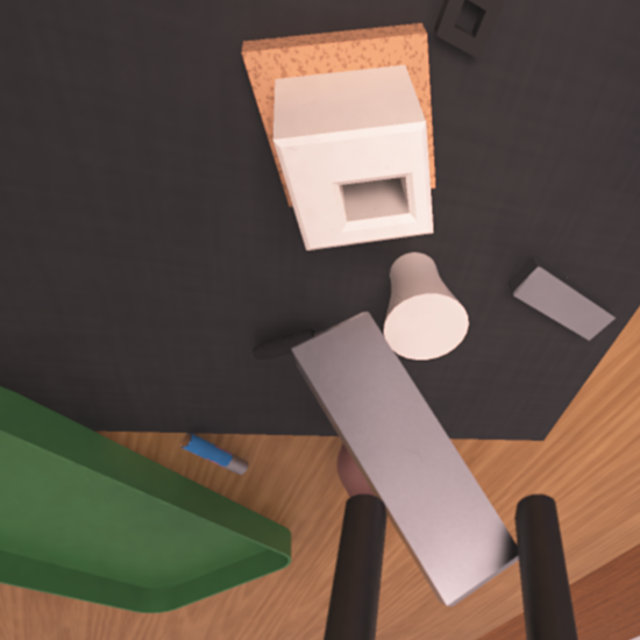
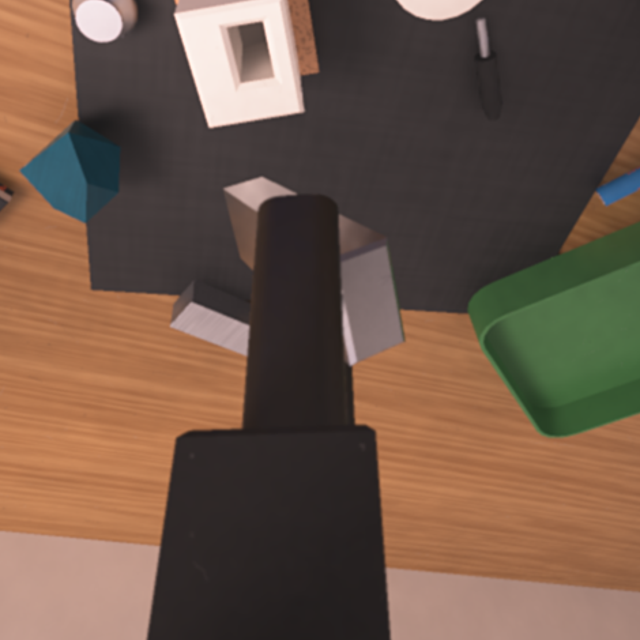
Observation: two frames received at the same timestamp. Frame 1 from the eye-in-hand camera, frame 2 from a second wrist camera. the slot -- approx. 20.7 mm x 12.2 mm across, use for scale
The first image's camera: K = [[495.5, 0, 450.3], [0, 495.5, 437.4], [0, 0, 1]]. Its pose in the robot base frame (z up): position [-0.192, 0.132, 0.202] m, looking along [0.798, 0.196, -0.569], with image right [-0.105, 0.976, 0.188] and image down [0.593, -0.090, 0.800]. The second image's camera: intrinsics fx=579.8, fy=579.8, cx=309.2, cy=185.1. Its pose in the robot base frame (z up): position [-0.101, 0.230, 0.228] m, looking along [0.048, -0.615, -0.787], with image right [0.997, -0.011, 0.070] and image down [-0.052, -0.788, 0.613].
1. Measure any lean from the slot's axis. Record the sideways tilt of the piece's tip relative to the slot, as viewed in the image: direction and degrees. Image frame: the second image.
Left, 17°

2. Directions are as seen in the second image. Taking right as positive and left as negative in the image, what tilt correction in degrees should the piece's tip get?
17°

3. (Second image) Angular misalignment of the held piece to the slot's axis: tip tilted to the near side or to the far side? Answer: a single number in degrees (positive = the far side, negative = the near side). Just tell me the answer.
28

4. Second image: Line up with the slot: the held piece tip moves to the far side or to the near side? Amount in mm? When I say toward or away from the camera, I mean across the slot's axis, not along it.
17.1 mm to the near side
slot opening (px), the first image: x=376, y=203
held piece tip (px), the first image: x=330, y=337
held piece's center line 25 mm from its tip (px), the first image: x=385, y=425
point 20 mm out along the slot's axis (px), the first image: x=383, y=239
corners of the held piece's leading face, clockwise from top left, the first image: x=293, y=345, x=362, y=312, x=363, y=330, x=298, y=361
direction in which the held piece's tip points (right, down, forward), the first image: [-0.53, -0.84, 0.13]
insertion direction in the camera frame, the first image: [-0.19, -0.80, 0.57]
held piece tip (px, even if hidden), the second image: x=250, y=216
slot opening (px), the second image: x=251, y=55
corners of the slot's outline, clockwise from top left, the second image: x=226, y=29, x=263, y=23, x=275, y=80, x=240, y=86
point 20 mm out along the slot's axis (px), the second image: x=250, y=84
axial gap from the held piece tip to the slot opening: 61.7 mm
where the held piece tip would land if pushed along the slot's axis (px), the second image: x=252, y=101
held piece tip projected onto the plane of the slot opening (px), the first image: x=320, y=199

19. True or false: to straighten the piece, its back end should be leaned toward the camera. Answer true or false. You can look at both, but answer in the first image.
true

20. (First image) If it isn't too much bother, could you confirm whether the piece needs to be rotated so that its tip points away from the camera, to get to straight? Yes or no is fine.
Yes
